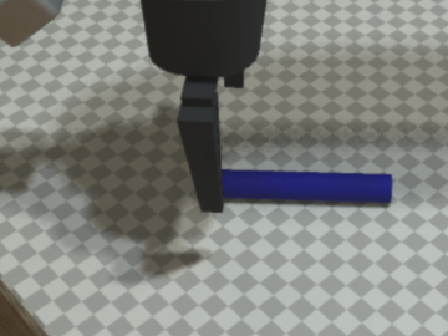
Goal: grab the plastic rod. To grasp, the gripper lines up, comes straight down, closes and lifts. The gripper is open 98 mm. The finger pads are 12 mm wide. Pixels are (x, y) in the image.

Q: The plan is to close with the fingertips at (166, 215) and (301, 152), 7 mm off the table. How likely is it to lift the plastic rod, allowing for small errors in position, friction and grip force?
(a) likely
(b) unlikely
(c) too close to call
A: c
